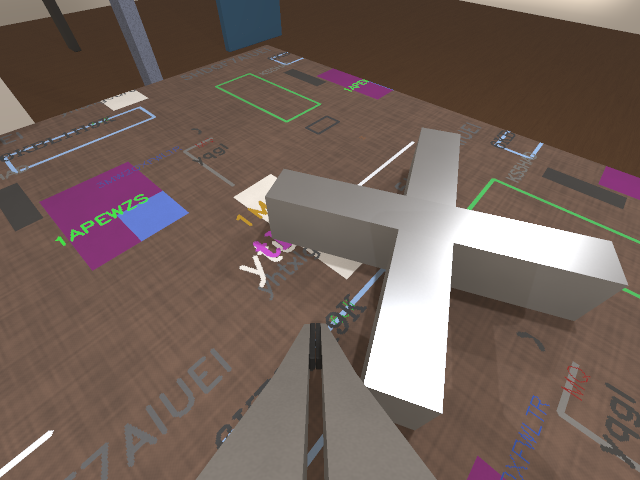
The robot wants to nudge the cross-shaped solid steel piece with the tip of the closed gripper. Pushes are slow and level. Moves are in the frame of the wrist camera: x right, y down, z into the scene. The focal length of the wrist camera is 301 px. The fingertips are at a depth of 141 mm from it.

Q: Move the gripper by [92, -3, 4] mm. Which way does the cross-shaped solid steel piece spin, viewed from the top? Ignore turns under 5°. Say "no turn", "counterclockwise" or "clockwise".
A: counterclockwise

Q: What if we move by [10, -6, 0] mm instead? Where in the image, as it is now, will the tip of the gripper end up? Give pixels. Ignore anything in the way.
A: [336, 314]

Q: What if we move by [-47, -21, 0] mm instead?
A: [215, 283]
